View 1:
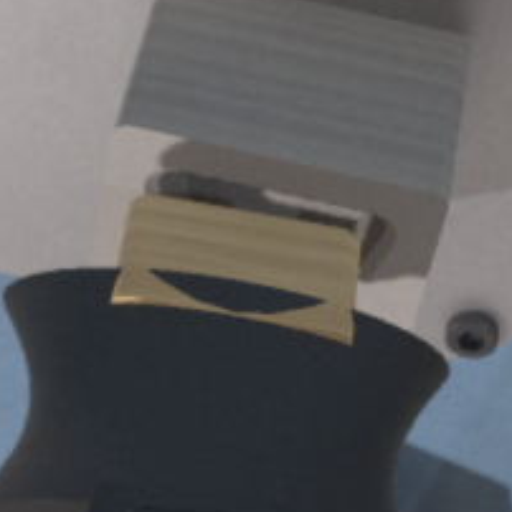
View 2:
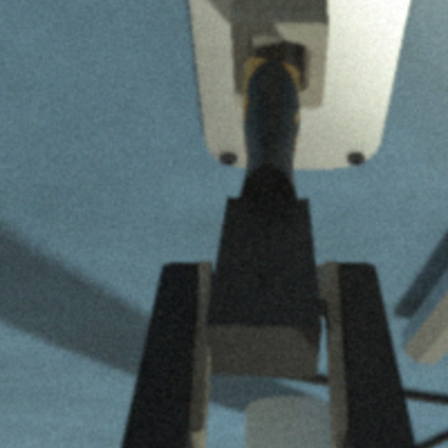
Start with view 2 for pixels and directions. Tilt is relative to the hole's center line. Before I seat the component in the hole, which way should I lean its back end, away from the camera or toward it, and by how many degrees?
Away from the camera, by 3.7 degrees.
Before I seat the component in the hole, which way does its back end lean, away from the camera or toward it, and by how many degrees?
Toward the camera, by 3.7 degrees.
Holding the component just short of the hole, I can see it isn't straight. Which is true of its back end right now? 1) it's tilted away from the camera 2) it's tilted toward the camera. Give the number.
2
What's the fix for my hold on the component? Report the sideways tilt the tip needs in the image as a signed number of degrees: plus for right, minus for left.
-1.5°
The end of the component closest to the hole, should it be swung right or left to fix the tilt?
It should be swung left.
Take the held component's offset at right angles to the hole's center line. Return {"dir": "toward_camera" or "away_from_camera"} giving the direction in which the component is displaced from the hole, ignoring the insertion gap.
{"dir": "away_from_camera"}
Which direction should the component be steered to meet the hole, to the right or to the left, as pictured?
It should be steered to the right.
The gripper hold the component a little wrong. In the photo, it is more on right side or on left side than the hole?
Left side
